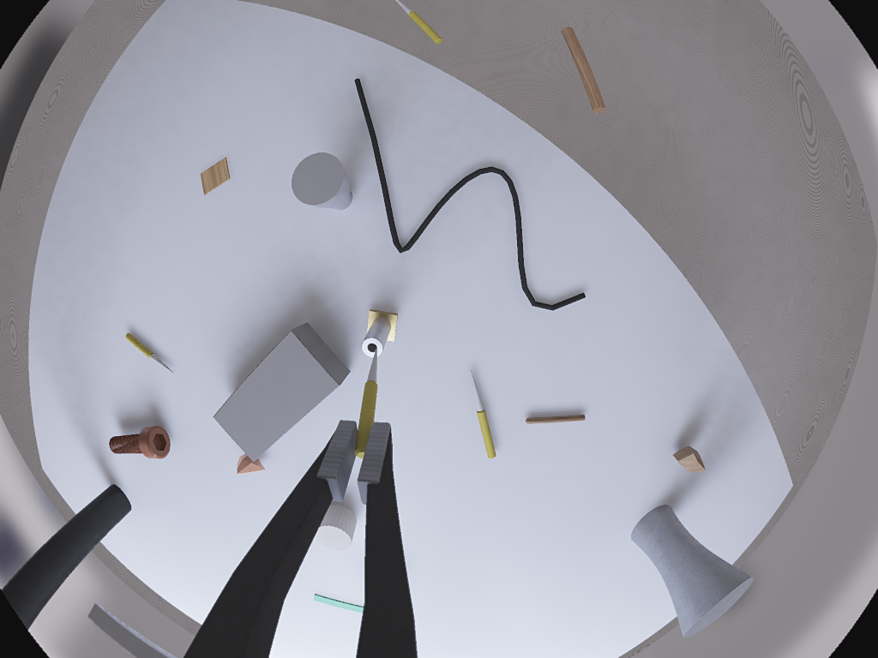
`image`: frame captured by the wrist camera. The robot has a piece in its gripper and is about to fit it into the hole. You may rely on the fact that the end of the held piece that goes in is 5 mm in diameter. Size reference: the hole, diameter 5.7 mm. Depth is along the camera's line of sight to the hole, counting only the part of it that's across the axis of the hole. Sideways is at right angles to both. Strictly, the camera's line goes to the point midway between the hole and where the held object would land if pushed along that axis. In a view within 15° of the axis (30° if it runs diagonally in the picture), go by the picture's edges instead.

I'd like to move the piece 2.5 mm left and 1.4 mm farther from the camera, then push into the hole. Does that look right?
No. Tilt the piece's back end 8° left and 6° closer to the camera, pivoting on its tip. Then make that move, and guide it straight in.
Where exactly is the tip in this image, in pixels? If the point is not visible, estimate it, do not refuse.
[376, 349]
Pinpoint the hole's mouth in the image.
[372, 347]
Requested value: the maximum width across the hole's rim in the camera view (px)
10 px
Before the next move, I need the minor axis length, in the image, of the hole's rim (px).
9 px
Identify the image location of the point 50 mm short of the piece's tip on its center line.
[367, 415]
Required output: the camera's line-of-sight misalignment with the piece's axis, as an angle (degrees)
34°
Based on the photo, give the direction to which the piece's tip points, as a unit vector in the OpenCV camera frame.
[-0.08, -0.50, 0.86]
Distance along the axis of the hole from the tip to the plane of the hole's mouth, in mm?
1.9 mm
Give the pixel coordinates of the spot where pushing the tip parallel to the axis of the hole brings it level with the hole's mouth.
[377, 347]
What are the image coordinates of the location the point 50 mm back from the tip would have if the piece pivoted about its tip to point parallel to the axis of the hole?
[355, 401]
